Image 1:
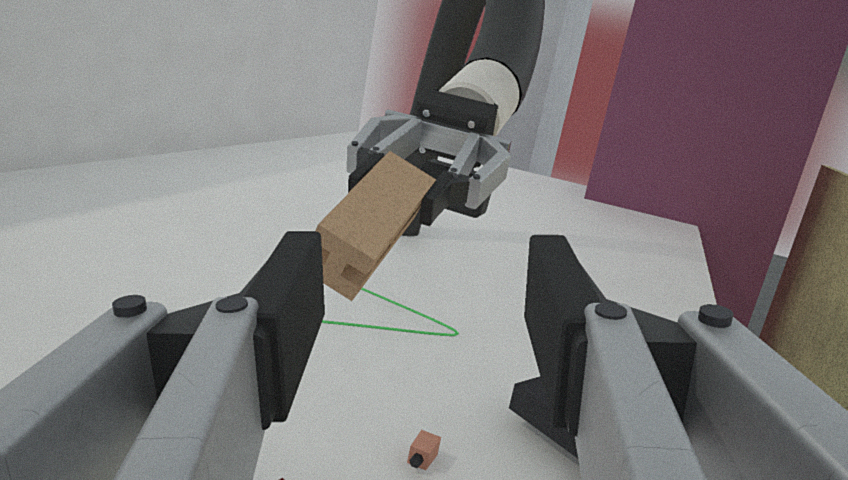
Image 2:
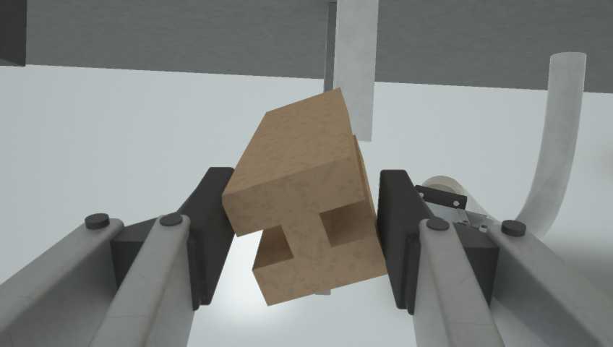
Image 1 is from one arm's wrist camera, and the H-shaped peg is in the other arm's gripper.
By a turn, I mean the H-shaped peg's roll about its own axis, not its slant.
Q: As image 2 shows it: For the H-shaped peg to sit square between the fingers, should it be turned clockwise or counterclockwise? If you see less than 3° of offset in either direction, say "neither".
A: Clockwise
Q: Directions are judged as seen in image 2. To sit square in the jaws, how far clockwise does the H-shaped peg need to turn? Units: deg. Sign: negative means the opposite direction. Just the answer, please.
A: 20
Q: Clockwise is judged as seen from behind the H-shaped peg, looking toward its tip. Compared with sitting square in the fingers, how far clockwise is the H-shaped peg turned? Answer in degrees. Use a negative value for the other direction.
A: -20
